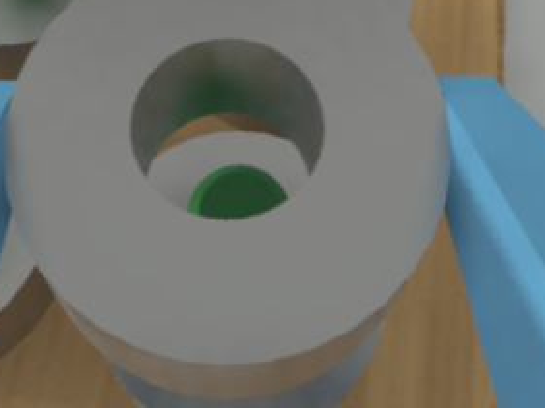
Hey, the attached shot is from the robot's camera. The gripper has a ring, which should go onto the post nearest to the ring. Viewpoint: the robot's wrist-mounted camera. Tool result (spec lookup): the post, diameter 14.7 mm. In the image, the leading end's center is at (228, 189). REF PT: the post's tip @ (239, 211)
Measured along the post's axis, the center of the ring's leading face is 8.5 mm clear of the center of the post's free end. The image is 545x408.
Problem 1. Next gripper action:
It's lined up and straight, so guide it straight on.

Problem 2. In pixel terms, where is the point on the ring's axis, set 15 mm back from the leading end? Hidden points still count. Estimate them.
(227, 144)

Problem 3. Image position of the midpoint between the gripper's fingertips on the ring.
(227, 109)

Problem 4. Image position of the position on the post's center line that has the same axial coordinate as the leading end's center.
(240, 189)

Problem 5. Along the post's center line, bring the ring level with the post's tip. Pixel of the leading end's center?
(228, 211)
